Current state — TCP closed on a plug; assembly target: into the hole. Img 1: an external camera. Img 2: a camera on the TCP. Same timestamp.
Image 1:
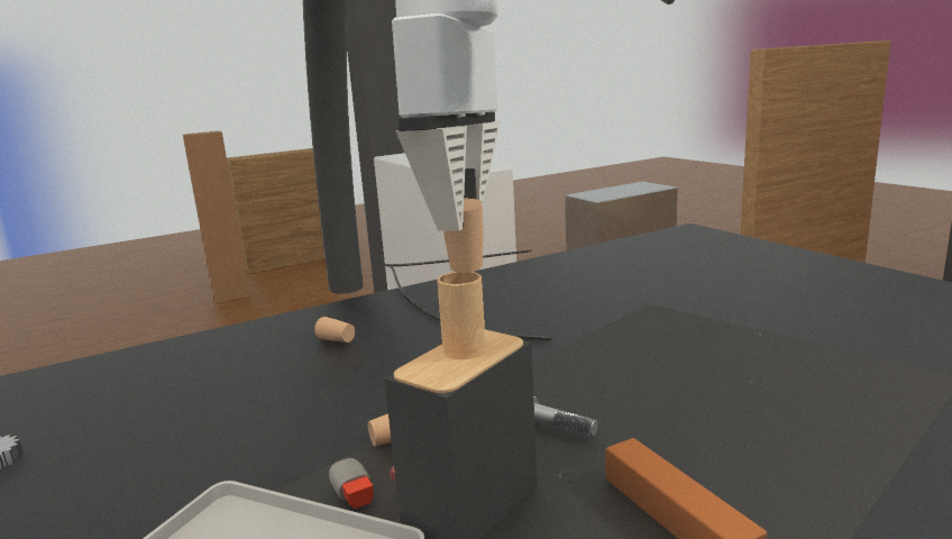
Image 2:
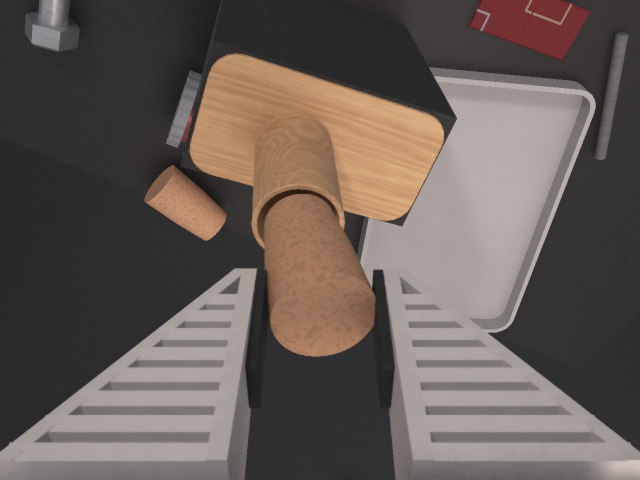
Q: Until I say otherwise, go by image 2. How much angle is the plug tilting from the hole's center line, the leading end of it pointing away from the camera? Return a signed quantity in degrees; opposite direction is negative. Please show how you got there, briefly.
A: Leading end at (299, 224)
30 mm back along its center line: (319, 298)
If it were straight, that would be at (304, 302)
The difference has a component of 1.8 px nearer to the camera
At about 3.51 px/mm, that's 1.8 / 3.51 = 0.5 mm
Its tail end leans asin(0.5 / 30) = 1° that way, so its leading end points further from the camera
=> +1

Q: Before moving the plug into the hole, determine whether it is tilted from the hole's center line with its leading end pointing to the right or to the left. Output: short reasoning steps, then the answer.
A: Leading end at (299, 224)
30 mm back along its center line: (319, 298)
If it were straight, that would be at (304, 302)
The difference has a component of 15.3 px to the right
At about 4.62 px/mm, that's 15.3 / 4.62 = 3.3 mm
Its tail end leans asin(3.3 / 30) = 6° that way, so its leading end points to the left
=> Left

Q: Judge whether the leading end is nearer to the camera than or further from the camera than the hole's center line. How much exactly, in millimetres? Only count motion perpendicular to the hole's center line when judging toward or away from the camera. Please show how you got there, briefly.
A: Image 2: leading end at (299, 224), hole at (298, 224)
Image 1: leading end at (466, 266), hole at (459, 277)
Let g be the gap along the axis, d the offset away from image 2's camera, and s the offset to the right in image 2
s ≈ 0.3 mm
In image 2 it looks 0.0 mm out along the axis: 0.56 g + 0.83 d = 0.0
In image 1 it looks 6.2 mm out along the axis: 0.95 g + 0.09 d - 0.29 s = 6.2
Solving: g = 7.1 mm, d = -4.8 mm
=> 4.8 mm nearer
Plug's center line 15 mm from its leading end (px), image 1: (464, 241)
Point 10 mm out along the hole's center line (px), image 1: (458, 260)
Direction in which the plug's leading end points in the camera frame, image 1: [0.07, 0.91, 0.40]
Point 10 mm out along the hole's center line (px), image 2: (299, 246)
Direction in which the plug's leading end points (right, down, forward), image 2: [-0.17, -0.55, 0.81]
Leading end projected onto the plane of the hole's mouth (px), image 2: (298, 209)
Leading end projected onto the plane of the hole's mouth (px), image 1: (467, 278)
